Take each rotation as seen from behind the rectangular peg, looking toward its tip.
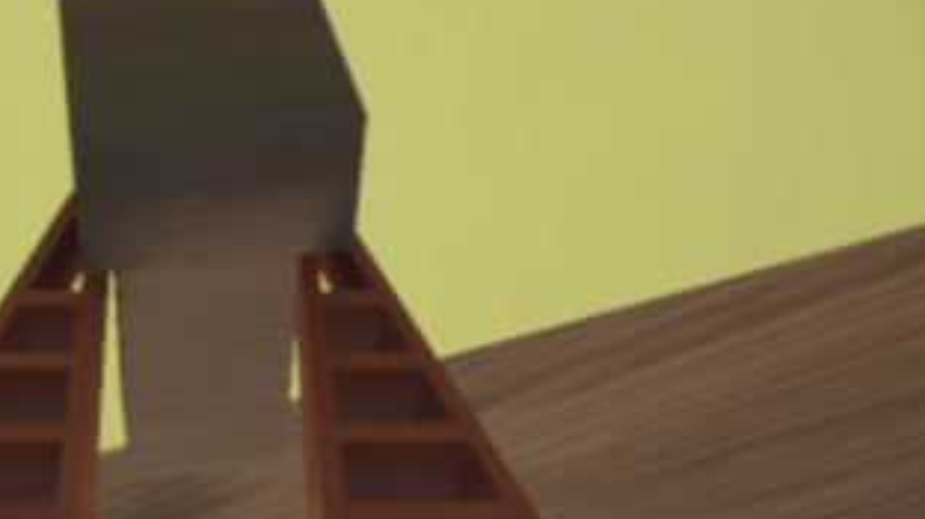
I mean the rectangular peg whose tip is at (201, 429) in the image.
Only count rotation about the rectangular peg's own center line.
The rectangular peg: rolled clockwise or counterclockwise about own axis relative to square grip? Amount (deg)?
7.5° counterclockwise
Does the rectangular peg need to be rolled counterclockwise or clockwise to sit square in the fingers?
Clockwise
